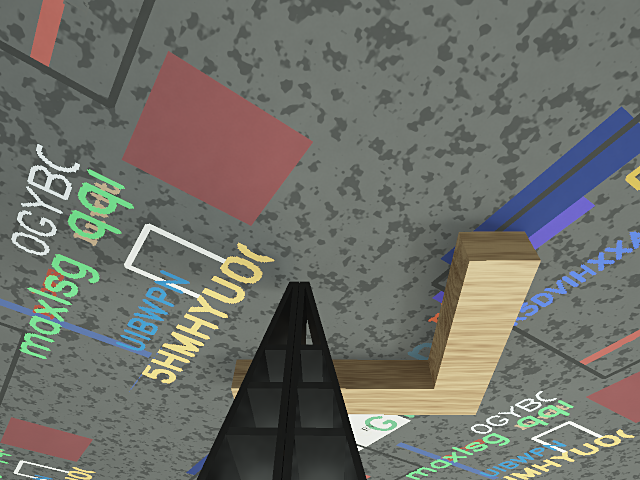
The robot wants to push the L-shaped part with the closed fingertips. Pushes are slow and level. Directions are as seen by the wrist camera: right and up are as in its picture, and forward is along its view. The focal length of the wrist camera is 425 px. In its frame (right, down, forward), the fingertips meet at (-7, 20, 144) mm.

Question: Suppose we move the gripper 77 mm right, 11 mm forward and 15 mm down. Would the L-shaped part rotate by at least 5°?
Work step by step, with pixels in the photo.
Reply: The push goes from (300, 298) to (512, 335).
In the photo, it goes mostly right.
The center of mass is at (398, 362). Projected to the push's height, it's at (399, 367).
The push's line passes above the center of mass.
Pushing right, above the center of mass, turns it clockwise.
Answer: Yes.

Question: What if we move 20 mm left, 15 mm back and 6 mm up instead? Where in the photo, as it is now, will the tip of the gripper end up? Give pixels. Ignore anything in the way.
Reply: (232, 285)

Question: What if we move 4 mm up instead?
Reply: (300, 285)

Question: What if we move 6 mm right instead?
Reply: (317, 298)
